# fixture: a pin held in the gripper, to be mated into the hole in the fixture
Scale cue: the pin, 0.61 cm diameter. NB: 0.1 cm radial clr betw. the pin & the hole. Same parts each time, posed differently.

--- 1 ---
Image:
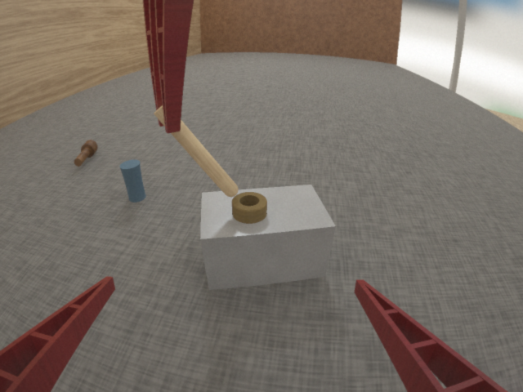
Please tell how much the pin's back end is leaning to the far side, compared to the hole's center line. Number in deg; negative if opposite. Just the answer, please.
-3

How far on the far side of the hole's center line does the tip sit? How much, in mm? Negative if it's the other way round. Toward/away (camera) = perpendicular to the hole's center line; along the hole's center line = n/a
3.0

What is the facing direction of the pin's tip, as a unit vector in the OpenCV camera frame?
[0.55, 0.66, 0.51]

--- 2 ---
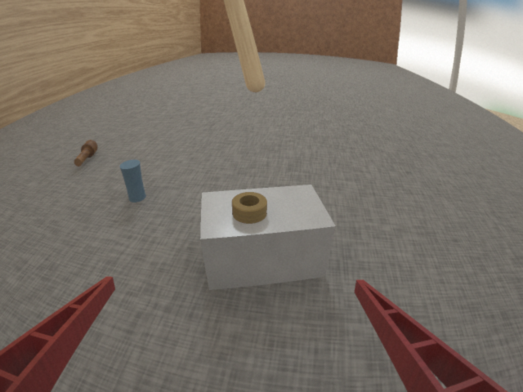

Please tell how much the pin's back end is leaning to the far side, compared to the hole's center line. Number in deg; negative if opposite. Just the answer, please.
14

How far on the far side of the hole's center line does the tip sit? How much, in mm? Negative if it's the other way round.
-8.9

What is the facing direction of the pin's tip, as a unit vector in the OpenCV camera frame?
[0.24, 0.92, 0.31]
